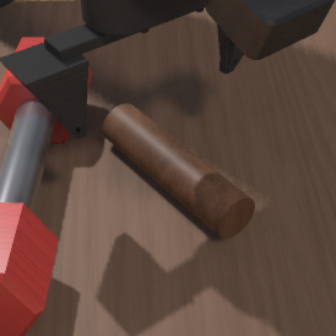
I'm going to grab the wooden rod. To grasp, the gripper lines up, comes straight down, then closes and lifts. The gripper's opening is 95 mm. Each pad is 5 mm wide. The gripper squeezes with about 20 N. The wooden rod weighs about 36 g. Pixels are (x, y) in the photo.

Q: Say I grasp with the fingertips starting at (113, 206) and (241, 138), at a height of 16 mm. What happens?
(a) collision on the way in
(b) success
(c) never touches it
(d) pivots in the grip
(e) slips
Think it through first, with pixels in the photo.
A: Way in: clear.
The fingers overlap it by 11 mm from their tips.
Width at the pads: 25 mm
Once gripped, the pads press on it about 15° from head-on.
Weight: about 36 g
Center of mass: (174, 167), 6 mm horizontally from the middle of where it's gripped
The pads can hold that.
Answer: b
